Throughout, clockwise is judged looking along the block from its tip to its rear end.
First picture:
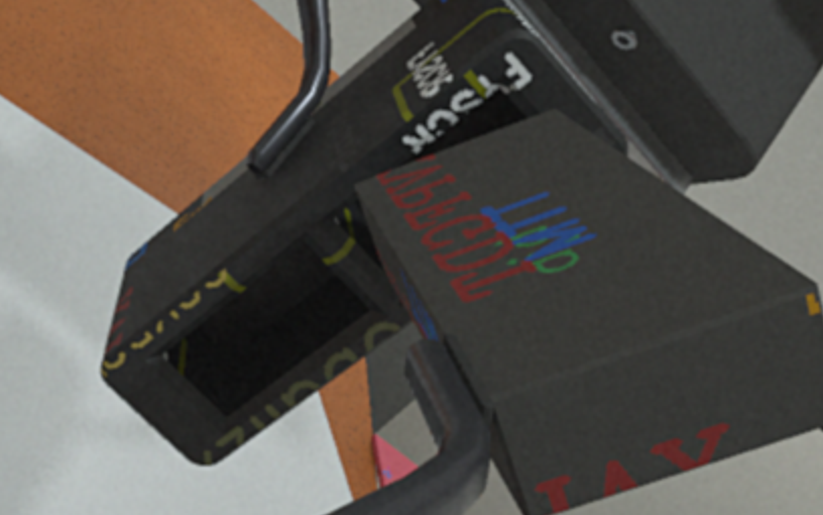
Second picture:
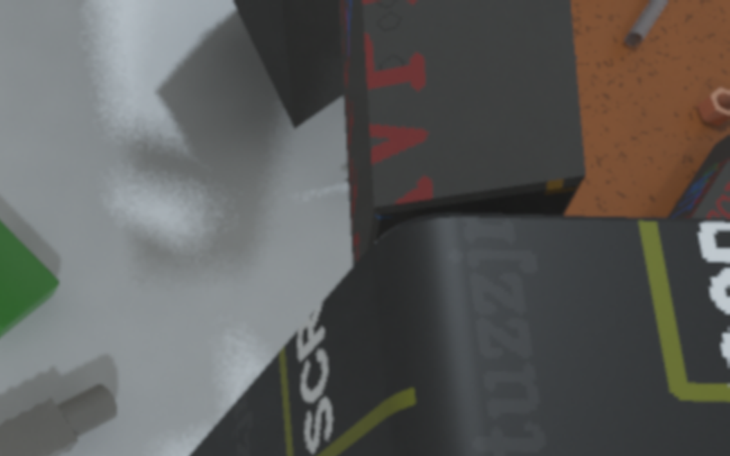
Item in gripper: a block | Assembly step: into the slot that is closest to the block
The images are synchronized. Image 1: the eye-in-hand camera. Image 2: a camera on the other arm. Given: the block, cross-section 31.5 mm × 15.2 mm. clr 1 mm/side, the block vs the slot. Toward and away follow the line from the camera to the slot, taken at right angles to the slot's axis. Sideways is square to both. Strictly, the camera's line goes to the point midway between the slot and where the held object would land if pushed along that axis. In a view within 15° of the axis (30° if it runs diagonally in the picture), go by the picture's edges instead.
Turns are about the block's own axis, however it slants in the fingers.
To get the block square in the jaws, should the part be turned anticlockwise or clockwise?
Anticlockwise
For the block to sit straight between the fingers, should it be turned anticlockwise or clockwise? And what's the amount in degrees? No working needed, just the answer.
Anticlockwise, 23.9°
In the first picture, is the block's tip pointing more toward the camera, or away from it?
Away
